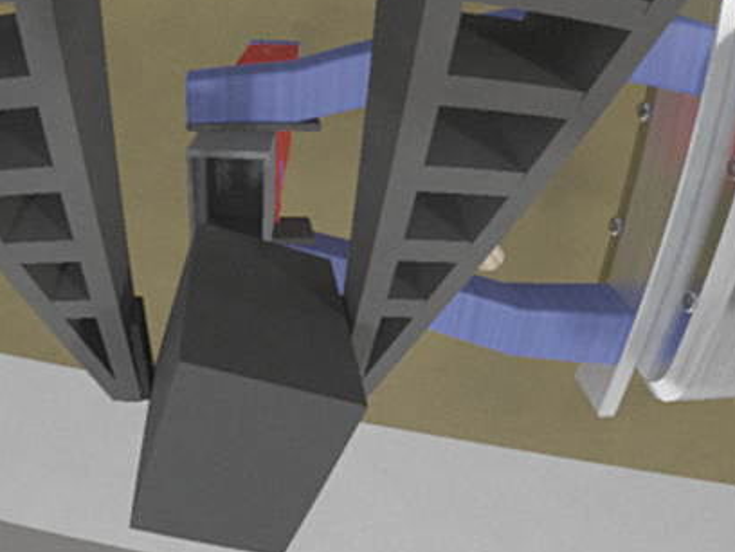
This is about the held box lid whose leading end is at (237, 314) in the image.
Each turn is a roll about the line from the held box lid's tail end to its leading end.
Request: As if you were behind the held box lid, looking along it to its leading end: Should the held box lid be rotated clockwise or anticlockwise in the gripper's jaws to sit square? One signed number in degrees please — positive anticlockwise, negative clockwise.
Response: 17
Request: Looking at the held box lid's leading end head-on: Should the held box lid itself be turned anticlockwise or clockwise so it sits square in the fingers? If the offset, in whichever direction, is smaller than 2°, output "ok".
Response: clockwise
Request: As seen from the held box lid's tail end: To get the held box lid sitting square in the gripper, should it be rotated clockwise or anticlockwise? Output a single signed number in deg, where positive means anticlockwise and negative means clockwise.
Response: 17
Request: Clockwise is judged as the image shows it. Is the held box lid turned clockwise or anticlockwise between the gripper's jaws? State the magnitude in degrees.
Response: clockwise, 17°
